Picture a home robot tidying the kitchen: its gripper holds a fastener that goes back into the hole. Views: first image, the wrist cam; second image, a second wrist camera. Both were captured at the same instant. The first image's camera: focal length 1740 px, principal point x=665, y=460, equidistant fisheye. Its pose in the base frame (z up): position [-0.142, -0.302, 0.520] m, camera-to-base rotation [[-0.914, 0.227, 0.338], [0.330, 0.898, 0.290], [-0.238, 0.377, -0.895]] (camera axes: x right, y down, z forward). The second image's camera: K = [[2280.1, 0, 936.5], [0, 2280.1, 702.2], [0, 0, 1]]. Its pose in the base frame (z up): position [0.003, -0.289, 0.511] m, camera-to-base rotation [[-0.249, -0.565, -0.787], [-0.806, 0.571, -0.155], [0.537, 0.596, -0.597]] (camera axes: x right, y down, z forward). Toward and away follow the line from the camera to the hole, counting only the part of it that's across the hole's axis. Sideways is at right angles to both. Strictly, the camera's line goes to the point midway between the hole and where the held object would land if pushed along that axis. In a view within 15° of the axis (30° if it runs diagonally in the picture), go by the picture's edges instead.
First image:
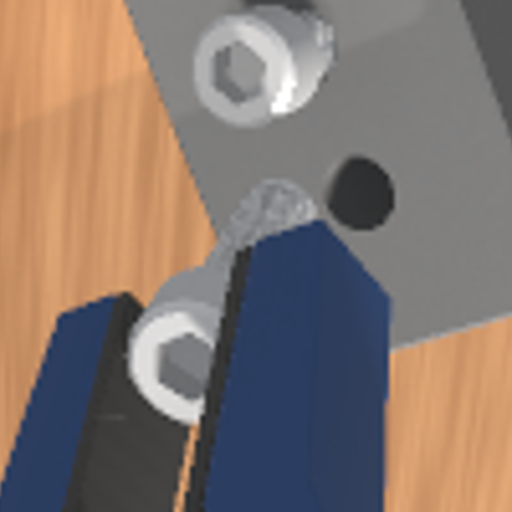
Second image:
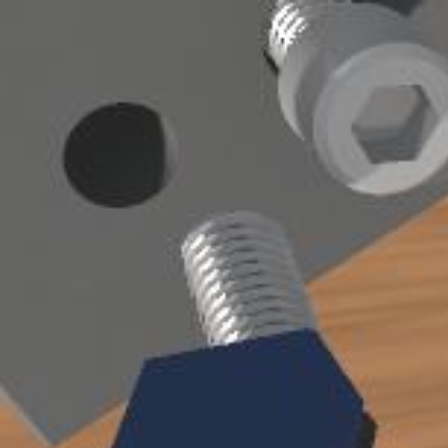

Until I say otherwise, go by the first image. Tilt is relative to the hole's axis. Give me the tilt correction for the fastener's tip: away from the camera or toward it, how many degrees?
Toward the camera, 6°
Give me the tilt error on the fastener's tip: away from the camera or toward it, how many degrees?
Away from the camera, 6°
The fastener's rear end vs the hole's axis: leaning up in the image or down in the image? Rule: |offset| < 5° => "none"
down
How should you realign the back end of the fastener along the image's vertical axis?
Tilt it up
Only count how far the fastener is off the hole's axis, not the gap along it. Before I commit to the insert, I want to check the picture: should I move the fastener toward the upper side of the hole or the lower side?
Move it toward the lower side in the picture.
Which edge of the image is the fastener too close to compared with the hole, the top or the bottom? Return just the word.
top
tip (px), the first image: x=280, y=211
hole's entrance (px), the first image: x=358, y=193
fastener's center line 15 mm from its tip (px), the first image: x=232, y=294
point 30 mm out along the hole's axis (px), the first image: x=193, y=296
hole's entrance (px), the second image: x=121, y=156
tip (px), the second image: x=233, y=249
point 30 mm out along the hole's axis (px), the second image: x=310, y=421
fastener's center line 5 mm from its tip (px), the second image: x=255, y=310
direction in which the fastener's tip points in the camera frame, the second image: [-0.39, -0.77, 0.50]
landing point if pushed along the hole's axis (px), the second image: x=151, y=137
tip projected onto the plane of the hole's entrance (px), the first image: x=350, y=171
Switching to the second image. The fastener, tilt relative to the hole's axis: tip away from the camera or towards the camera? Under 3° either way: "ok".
towards
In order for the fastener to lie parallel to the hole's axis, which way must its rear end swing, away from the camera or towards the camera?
towards
